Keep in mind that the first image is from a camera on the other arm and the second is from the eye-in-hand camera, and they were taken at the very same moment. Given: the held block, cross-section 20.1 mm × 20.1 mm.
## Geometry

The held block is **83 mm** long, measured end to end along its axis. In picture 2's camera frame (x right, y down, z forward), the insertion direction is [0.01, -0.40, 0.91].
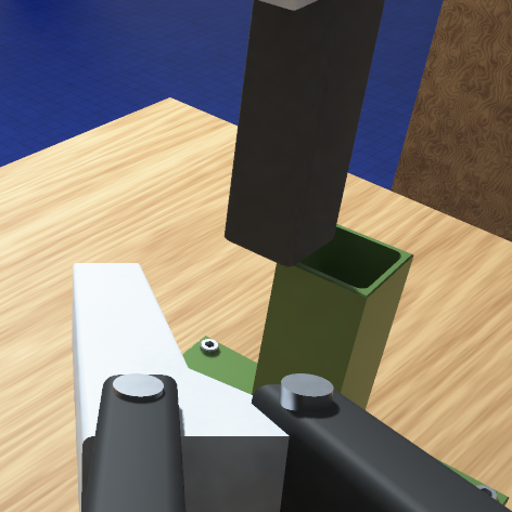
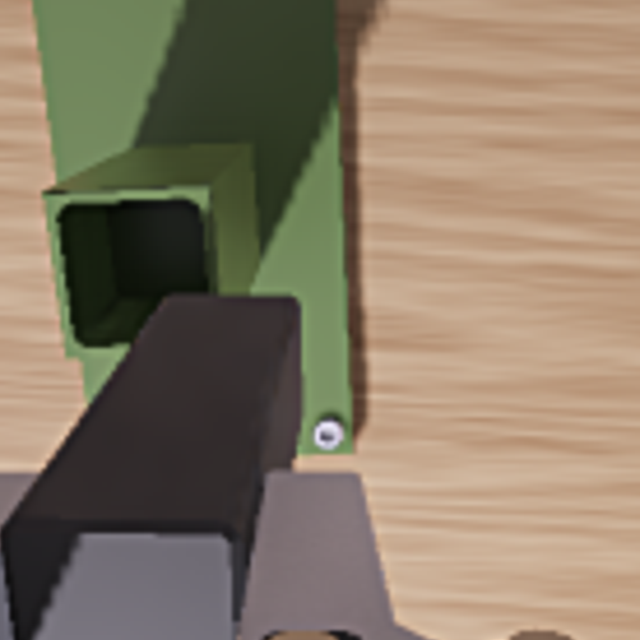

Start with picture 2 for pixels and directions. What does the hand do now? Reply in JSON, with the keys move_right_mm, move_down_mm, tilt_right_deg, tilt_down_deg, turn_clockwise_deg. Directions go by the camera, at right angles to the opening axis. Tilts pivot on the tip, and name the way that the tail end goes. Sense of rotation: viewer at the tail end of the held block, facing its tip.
{"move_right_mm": -14.9, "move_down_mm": -11.4, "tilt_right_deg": 1, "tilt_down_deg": -2, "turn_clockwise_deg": -3}

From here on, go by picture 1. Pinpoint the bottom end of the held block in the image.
(278, 239)

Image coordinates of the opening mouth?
(346, 255)

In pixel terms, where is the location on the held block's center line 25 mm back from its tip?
(294, 146)

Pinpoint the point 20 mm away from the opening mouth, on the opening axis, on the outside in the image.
(363, 186)

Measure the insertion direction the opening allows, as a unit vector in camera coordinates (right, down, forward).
[0.01, 0.77, 0.63]

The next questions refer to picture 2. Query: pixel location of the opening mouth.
(135, 274)

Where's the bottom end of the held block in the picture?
(234, 361)

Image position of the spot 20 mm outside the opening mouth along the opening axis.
(110, 302)

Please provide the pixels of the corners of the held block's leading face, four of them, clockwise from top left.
(169, 298), (295, 299), (297, 420), (176, 419)

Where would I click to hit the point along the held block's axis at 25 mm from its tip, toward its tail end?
(212, 415)

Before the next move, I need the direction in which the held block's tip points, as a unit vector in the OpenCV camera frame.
[0.03, -0.43, 0.90]

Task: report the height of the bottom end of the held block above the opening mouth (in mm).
6.4

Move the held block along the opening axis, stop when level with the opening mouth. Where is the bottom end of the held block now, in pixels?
(238, 350)

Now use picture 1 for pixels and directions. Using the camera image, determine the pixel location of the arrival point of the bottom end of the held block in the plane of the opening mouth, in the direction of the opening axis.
(274, 261)

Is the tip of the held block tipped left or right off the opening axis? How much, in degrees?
1° right

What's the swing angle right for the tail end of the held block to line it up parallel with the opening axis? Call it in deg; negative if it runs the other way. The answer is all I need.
1
